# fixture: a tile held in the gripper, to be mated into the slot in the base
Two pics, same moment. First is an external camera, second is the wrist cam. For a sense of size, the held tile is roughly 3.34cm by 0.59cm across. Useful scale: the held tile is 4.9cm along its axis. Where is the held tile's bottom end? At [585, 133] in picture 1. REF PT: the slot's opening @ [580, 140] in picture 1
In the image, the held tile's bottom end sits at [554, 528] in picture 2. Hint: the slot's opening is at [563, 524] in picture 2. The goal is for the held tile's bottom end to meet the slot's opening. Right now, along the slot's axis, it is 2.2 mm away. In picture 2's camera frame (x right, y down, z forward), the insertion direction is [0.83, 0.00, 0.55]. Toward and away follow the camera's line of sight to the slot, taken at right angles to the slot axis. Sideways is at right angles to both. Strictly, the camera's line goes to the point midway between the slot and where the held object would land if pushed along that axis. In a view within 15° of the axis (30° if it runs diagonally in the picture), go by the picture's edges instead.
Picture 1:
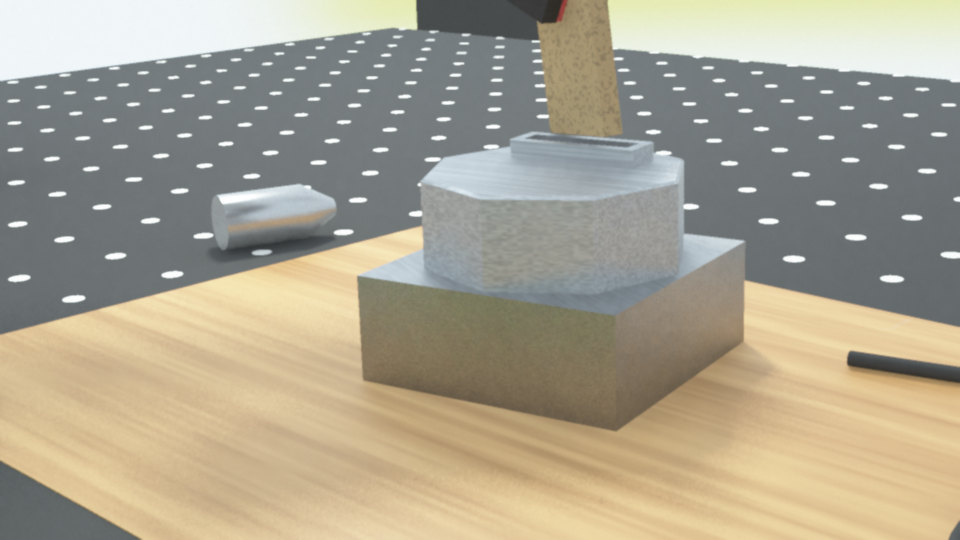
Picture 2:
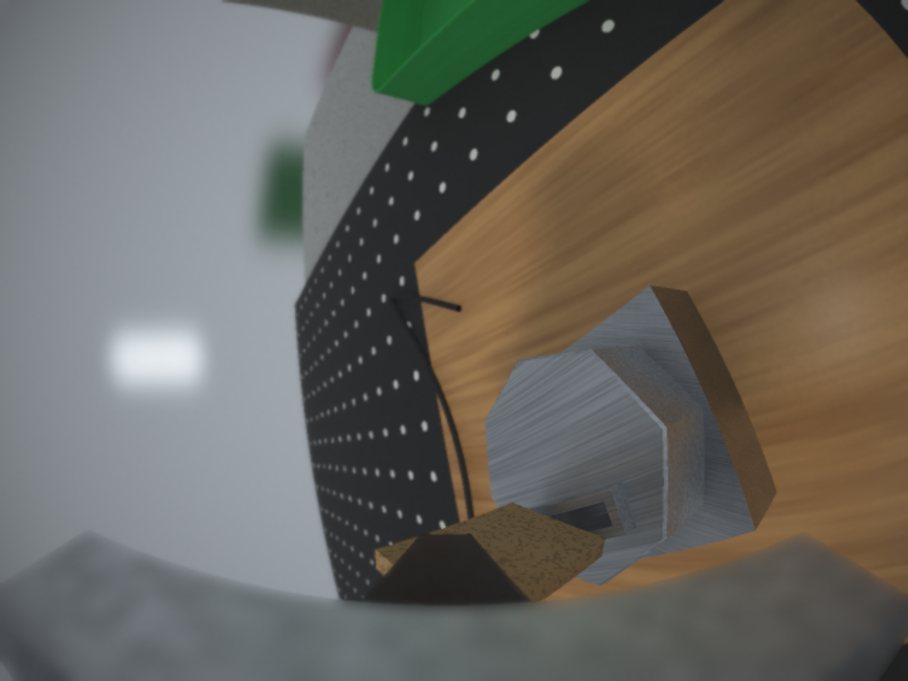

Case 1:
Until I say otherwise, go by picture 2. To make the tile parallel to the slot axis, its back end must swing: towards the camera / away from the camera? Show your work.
Leading end at [554, 528]
20 mm back along its center line: [508, 552]
If it were straight, that would be at [502, 552]
The difference has a component of 5.3 px towards the camera
At about 2.18 px/mm, that's 5.3 / 2.18 = 2.4 mm
Its back end leans asin(2.4 / 20) = 7° that way, so its leading end points away from the camera
Answer: Away

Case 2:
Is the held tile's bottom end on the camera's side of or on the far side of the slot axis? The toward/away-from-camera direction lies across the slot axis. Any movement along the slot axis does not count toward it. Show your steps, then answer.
Picture 2: leading end at [554, 528], slot at [563, 524]
Picture 1: leading end at [585, 133], slot at [580, 140]
Let g be the gap along the axis, d the offset away from picture 2's camera, and s the offset downward in picture 2
s ≈ -0.2 mm
In picture 2 it looks 2.7 mm out along the axis: 0.73 g + 0.68 d = 2.7
In picture 1 it looks 2.1 mm out along the axis: 0.98 g - 0.06 d + 0.18 s = 2.1
Solving: g = 2.3 mm, d = 1.5 mm
Answer: Far side

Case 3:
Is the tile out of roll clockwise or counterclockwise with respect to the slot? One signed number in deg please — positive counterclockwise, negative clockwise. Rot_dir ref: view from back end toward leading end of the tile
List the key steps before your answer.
Across its leading end, its midline runs from [512, 510] to [604, 546]
Matched to the slot, that would run from [515, 536] to [601, 515]
So it's rolled about 32° clockwise
Answer: -32
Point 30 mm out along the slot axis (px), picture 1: [579, 37]
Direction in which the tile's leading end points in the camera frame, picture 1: [0.13, 0.97, 0.19]
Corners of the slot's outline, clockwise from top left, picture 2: [523, 521], [603, 501], [612, 525], [530, 541]
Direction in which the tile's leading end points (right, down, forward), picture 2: [0.76, 0.05, 0.65]
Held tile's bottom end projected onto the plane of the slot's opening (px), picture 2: [560, 525]
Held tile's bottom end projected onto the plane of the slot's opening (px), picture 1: [585, 141]

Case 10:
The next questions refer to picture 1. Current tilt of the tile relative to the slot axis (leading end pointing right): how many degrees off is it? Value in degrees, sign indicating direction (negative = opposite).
+6

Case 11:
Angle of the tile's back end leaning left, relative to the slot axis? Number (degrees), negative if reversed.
+6
